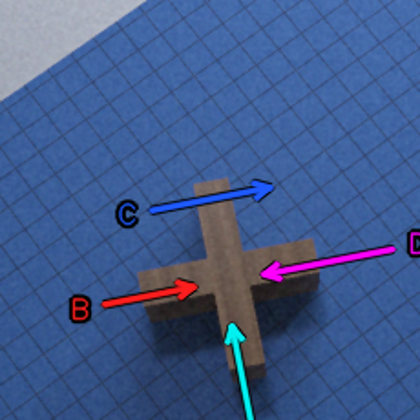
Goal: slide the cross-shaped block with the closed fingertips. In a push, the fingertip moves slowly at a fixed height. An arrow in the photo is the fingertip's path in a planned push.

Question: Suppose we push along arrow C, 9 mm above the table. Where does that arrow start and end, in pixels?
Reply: From (152, 210) to (269, 187)

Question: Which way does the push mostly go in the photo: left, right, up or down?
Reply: right

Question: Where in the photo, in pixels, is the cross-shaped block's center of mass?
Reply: (230, 281)

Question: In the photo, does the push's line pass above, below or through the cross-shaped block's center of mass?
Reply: Above it

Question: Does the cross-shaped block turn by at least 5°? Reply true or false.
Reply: true
